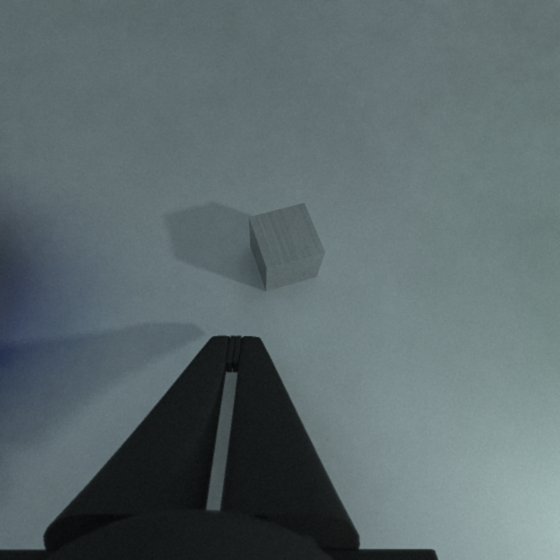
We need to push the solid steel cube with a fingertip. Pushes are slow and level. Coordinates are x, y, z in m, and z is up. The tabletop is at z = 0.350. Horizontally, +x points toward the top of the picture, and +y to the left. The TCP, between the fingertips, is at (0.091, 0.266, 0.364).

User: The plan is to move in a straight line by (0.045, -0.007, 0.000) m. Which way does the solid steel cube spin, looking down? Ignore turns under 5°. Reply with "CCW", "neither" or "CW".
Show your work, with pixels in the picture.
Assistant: The push goes from (236, 340) to (257, 232).
In the picture, it goes mostly up.
The center of mass is at (284, 248).
The push's line passes left of the center of mass.
Pushing up, left of the center of mass, turns it clockwise.
Answer: CW

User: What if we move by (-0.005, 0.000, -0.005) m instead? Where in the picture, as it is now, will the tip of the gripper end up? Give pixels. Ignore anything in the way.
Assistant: (236, 357)

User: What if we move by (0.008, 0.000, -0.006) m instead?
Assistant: (238, 324)
